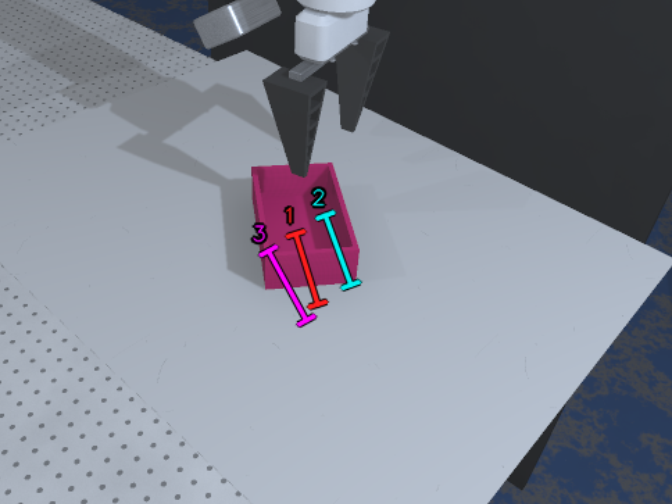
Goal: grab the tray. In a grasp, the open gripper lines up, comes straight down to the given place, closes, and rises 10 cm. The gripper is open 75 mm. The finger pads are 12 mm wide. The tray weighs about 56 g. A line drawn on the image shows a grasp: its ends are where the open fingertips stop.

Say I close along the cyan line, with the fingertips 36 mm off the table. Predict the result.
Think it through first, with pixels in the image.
Open fingertips: (325, 215) and (350, 284)
Way in: clear.
Between the pads: nothing. They close 3 mm short of it.
Answer: The fingers miss it, and close on air.
